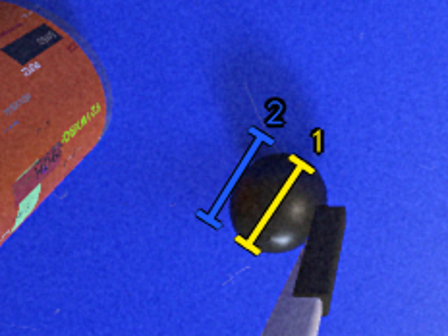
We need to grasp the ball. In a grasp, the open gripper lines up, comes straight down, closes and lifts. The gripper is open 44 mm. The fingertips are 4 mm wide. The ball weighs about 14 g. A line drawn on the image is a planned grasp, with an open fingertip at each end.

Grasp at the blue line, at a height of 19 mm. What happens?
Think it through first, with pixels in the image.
Open fingertips: [209, 219] and [261, 135]
Way in: clear.
The fingers overlap it by 5 mm from their tips.
They meet a corner or a slope.
That's too steep for friction to hold.
Answer: It slips out as the fingers close.
